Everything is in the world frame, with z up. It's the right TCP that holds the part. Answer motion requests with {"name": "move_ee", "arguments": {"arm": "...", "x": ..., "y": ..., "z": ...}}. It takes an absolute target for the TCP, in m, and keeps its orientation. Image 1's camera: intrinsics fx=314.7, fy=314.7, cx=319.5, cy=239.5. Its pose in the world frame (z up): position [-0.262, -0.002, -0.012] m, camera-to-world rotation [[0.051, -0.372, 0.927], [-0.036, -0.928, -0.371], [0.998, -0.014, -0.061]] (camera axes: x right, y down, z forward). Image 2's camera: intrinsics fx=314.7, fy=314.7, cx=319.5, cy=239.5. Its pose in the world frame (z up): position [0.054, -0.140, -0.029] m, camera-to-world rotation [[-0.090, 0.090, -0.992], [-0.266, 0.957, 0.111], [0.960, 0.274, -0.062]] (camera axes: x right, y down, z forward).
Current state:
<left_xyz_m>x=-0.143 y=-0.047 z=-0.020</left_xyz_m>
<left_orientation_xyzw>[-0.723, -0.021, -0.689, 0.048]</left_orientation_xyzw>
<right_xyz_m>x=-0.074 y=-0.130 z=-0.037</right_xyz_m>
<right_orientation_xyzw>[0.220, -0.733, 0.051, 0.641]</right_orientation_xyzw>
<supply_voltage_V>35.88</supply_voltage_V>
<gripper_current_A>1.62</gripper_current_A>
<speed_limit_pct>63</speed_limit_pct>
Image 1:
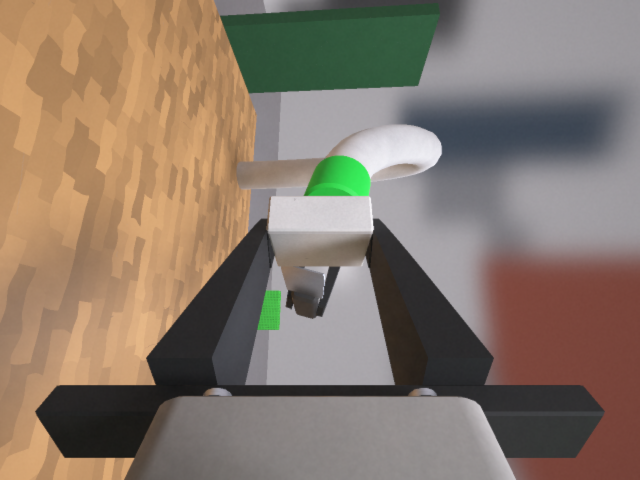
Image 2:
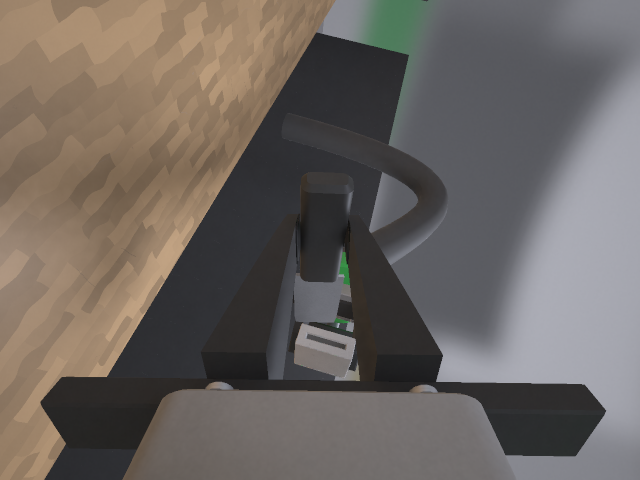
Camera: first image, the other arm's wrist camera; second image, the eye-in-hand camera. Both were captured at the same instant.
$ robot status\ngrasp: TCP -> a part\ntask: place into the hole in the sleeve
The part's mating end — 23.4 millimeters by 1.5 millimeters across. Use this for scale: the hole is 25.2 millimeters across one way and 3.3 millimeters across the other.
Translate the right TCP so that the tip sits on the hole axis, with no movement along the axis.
{"name": "move_ee", "arguments": {"arm": "right", "x": -0.074, "y": -0.131, "z": -0.028}}

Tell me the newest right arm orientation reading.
[0.220, -0.733, 0.051, 0.641]
